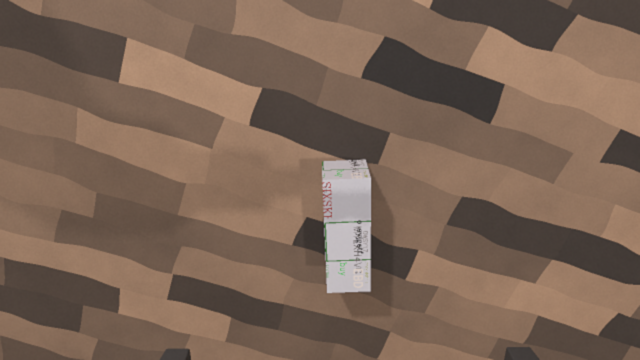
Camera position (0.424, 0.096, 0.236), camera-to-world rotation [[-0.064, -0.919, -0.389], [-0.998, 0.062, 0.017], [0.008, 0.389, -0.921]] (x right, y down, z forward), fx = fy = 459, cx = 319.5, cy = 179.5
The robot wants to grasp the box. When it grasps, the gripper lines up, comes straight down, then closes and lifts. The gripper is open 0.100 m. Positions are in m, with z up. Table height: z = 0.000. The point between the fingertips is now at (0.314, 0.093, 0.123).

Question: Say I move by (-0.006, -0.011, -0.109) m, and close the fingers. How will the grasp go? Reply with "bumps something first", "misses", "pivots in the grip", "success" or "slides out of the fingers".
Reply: success

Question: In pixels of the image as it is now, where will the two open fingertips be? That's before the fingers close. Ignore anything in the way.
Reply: (263, 216) and (447, 215)
